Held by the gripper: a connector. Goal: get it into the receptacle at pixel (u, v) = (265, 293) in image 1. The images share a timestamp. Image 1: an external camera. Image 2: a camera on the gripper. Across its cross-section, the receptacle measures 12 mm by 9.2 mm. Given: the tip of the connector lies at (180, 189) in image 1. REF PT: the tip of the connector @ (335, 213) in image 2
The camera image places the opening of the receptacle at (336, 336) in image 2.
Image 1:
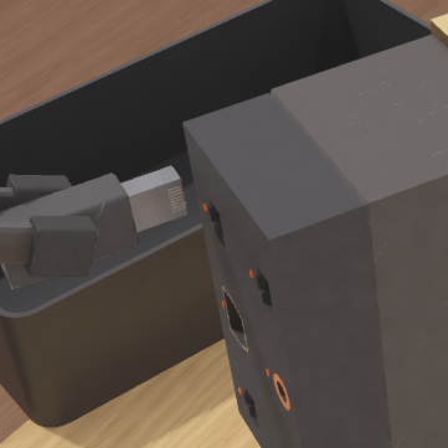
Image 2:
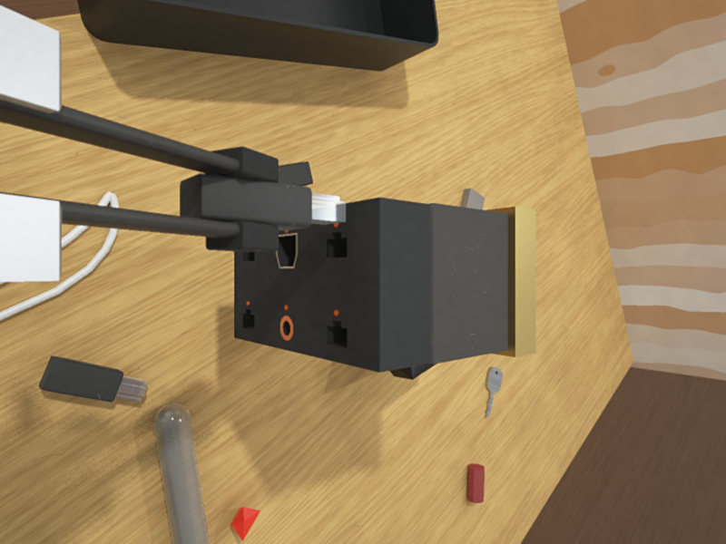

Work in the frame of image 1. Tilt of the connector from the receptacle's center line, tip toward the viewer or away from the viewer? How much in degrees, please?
0°
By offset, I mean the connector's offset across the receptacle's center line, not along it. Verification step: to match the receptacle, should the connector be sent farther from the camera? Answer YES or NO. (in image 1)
NO
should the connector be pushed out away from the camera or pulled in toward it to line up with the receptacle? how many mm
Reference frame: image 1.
pulled in toward the camera, 30 mm
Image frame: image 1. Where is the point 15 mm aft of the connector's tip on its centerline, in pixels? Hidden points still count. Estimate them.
(126, 208)
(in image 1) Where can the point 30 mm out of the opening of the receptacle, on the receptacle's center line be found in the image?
(151, 336)
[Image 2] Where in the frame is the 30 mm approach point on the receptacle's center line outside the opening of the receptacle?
(261, 345)
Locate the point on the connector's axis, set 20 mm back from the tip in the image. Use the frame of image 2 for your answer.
(284, 208)
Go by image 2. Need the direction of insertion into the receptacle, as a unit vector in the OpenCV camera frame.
[0.76, 0.00, 0.65]
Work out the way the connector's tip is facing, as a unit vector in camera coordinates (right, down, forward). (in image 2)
[0.76, 0.00, 0.65]
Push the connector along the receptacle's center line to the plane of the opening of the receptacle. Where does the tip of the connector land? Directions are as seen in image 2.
(347, 214)
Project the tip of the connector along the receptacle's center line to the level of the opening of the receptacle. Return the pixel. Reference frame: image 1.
(198, 183)
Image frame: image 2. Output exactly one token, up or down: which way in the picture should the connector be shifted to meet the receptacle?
down
